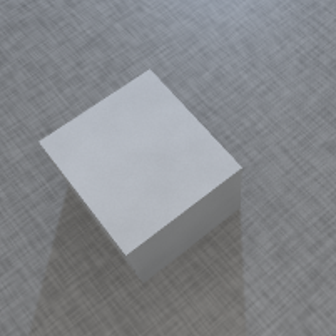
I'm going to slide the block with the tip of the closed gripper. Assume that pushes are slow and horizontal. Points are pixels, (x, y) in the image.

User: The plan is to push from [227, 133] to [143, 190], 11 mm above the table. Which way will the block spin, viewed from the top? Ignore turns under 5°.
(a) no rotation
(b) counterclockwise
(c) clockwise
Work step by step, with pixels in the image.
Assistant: In the image, it goes mostly left.
The center of mass is at [146, 177]. Projected to the push's height, it's at [149, 186].
The push's line passes through the center of mass.
Pushing left, through the center of mass, slides it with almost no turn.
Answer: a
